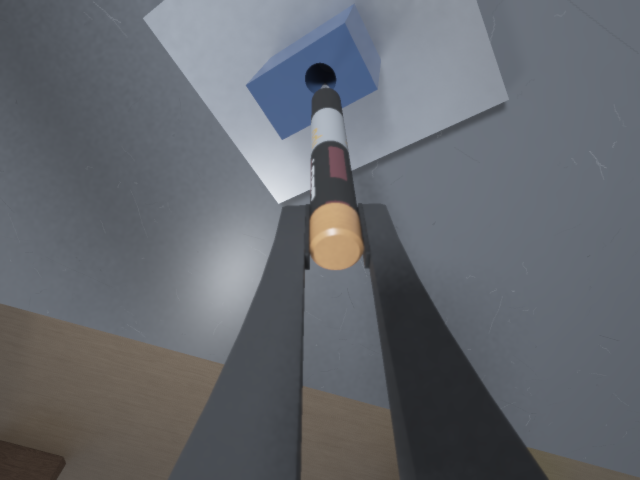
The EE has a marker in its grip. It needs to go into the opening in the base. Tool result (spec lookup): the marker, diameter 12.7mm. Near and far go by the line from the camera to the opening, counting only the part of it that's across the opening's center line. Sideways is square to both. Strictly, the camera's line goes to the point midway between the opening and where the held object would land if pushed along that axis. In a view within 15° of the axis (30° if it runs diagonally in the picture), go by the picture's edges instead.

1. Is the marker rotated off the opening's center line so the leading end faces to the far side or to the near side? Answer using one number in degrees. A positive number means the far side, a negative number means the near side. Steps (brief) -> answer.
Leading end at (324, 84)
50 mm back along its center line: (327, 125)
If it were straight, that would be at (306, 126)
The difference has a component of 9.2 px to the near side
At about 2.46 px/mm, that's 9.2 / 2.46 = 3.7 mm
Its back end leans asin(3.7 / 50) = 4° that way, so its leading end points to the far side
Final answer: 4

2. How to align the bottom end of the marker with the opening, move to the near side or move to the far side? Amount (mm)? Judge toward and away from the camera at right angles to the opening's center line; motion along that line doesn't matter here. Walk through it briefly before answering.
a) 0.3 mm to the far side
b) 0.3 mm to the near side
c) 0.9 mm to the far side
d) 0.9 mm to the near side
Leading end at (324, 84), opening at (320, 79)
Gap along the axis ≈ 1.4 mm
Pushed straight in, it lands at (325, 84)
Its miss has a component of 1.8 px to the far side
Scale that way ≈ 2.09 px/mm
Offset = 1.8 / 2.09 = 0.9 mm
Final answer: d

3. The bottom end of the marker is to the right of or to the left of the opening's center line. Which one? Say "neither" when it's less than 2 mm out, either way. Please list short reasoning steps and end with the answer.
Leading end at (324, 84), opening at (320, 79)
Gap along the axis ≈ 1.4 mm
Pushed straight in, it lands at (325, 84)
Its miss has a component of 6.2 px right
Scale that way ≈ 2.11 px/mm
Offset = 6.2 / 2.11 = 2.9 mm
Final answer: Right

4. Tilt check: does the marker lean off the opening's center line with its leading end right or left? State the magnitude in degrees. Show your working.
Leading end at (324, 84)
50 mm back along its center line: (327, 125)
If it were straight, that would be at (306, 126)
The difference has a component of 18.5 px right
At about 2.63 px/mm, that's 18.5 / 2.63 = 7.0 mm
Its back end leans asin(7.0 / 50) = 8° that way, so its leading end points left
Final answer: Left, 8°
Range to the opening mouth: 20.9 cm
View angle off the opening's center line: 19°
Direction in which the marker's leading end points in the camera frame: [-0.01, -0.61, 0.79]
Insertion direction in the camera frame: [0.15, -0.61, 0.78]
